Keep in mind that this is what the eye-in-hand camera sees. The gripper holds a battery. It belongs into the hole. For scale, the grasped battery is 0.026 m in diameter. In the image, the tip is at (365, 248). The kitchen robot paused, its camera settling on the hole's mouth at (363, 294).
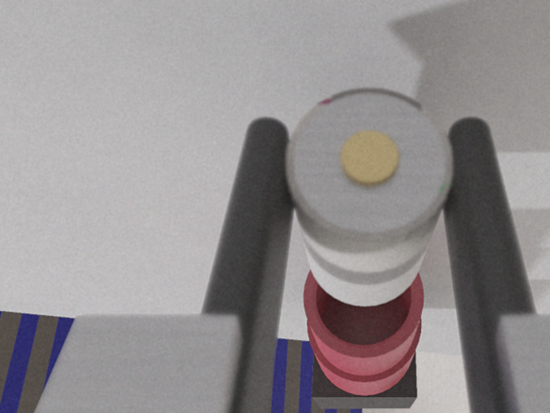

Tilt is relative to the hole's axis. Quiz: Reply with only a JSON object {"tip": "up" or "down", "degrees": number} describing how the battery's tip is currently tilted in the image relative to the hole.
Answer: {"tip": "up", "degrees": 2}
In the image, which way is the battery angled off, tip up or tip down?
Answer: Tip up
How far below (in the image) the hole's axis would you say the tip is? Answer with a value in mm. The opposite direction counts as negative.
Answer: -1.6
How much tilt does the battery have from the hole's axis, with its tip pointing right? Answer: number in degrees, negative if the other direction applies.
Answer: -1
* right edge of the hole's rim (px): (411, 294)
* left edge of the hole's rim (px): (315, 294)
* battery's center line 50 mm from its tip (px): (369, 159)
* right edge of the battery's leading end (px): (422, 248)
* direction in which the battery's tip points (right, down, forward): [-0.02, 0.42, 0.91]
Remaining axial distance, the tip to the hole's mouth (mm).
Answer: Unclear from nearly end-on: probably 32 to 51 mm. A side view would settle it.
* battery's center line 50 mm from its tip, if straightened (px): (363, 147)
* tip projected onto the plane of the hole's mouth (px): (365, 289)
